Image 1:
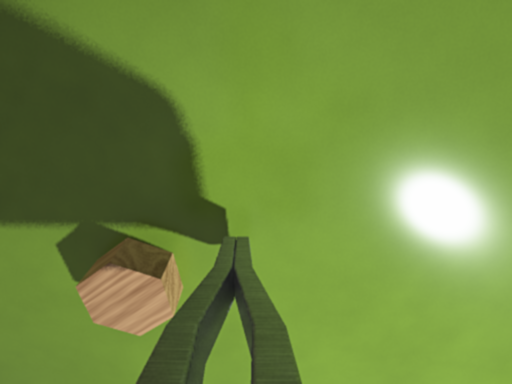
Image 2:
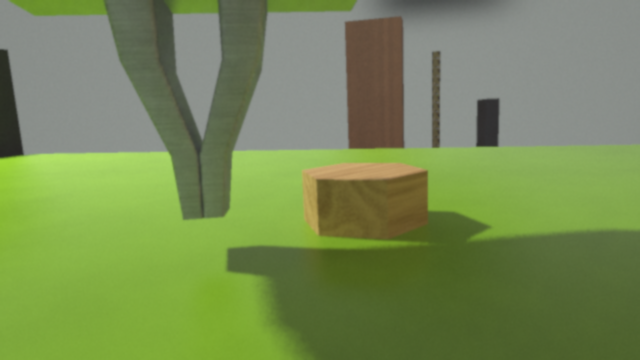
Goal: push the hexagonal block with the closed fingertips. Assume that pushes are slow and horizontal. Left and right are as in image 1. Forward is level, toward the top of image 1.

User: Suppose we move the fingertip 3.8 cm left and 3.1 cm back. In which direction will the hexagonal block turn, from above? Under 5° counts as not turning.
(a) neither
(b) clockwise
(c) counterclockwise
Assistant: b
